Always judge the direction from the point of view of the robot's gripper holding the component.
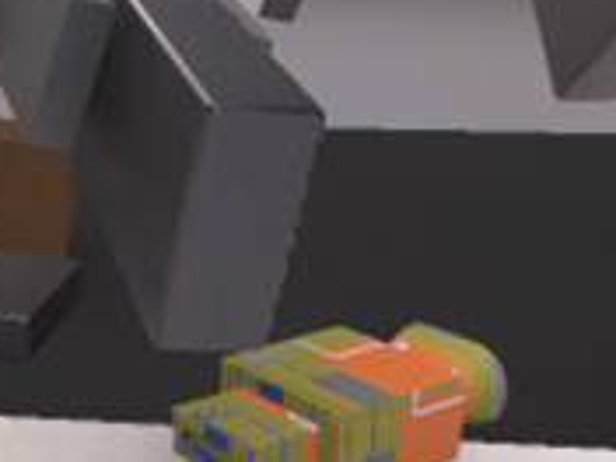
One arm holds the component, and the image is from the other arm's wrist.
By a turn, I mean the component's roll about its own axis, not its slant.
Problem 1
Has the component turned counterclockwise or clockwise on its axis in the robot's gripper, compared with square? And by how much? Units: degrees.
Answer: Clockwise, 8.2°
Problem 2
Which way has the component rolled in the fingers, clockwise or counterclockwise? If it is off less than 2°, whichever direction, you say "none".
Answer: Clockwise
